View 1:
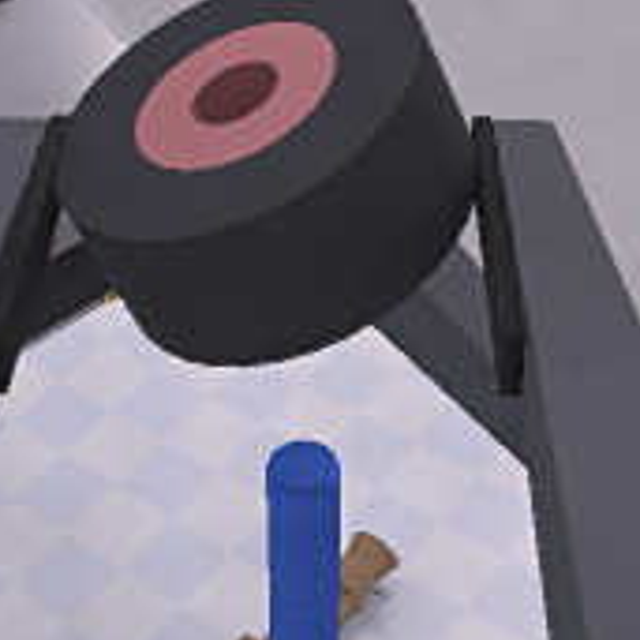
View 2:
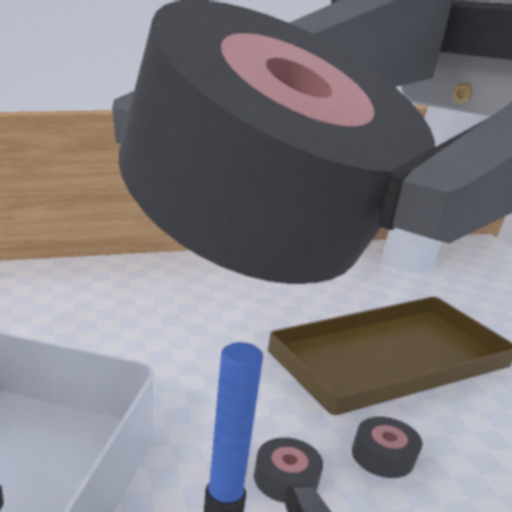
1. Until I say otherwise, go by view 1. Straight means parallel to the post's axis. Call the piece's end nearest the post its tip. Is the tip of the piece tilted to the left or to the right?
The tip is tilted to the right.
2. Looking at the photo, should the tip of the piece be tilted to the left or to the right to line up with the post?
To the left.
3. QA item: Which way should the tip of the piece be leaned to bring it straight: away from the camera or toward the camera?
The tip should be leaned 2° toward the camera.
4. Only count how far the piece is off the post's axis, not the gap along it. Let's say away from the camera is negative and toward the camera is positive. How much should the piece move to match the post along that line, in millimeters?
+4.6 mm
